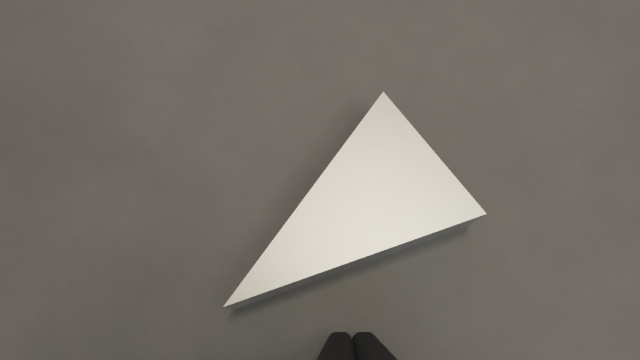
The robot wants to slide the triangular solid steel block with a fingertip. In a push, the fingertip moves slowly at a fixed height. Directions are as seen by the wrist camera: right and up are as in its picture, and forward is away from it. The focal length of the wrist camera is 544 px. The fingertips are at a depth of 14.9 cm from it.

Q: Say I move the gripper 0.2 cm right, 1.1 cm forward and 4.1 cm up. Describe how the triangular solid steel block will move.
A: It slides, and turns clockwise by about 25° (seen from above).
